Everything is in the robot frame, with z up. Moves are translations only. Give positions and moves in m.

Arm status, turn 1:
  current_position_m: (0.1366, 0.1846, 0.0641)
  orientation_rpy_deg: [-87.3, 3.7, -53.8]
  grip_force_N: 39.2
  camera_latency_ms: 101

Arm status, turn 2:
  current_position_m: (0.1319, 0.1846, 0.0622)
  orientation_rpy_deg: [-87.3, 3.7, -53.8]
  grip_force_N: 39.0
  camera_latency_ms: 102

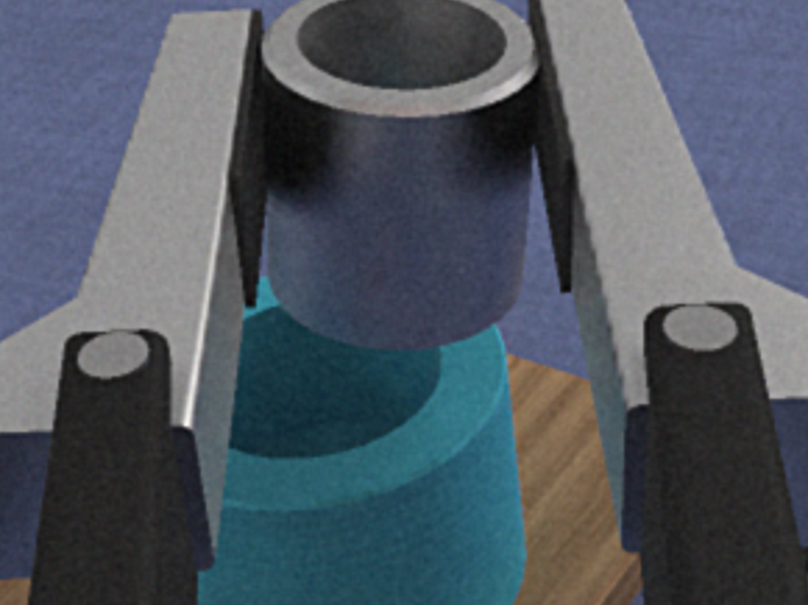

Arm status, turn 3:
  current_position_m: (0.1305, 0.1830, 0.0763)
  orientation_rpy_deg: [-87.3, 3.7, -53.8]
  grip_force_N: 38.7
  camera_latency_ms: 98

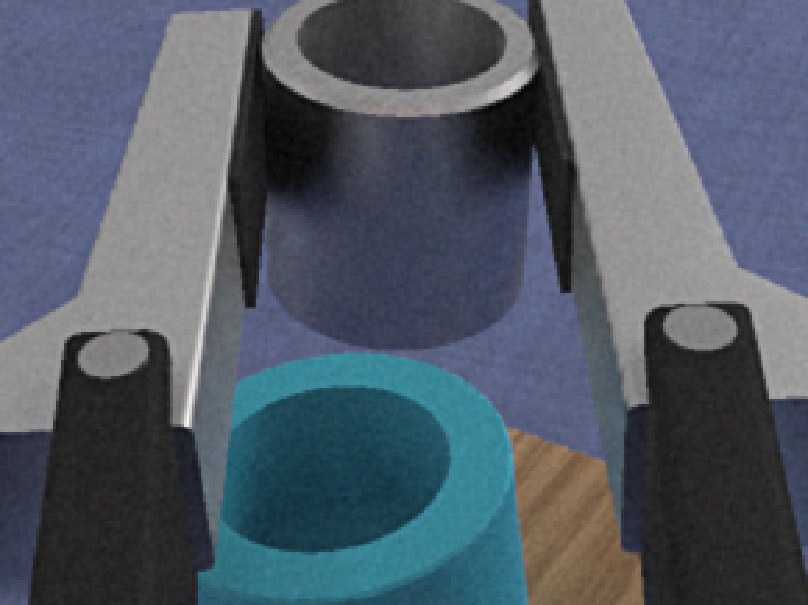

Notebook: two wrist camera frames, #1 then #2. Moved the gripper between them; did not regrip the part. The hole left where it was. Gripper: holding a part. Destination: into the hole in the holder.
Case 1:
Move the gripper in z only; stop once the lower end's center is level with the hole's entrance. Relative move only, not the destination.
(0.0000, 0.0000, -0.0248)
